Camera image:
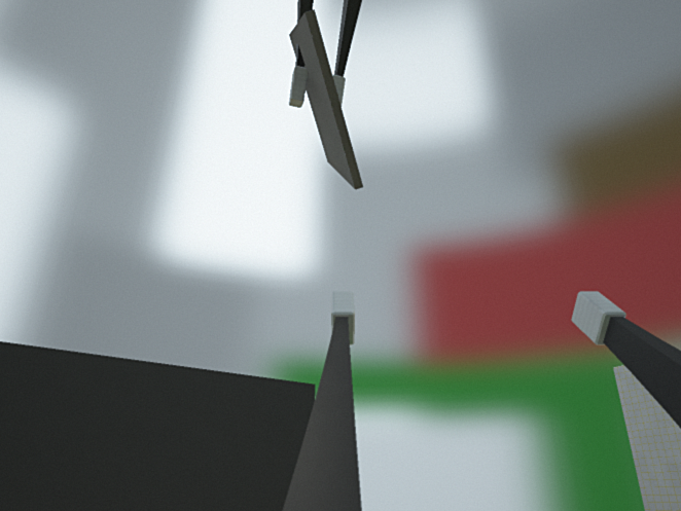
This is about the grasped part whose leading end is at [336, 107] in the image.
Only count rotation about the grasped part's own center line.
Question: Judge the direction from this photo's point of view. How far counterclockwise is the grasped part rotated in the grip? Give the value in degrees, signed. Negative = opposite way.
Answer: 29
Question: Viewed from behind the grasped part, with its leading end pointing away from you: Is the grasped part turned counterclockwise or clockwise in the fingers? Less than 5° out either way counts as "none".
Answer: Clockwise
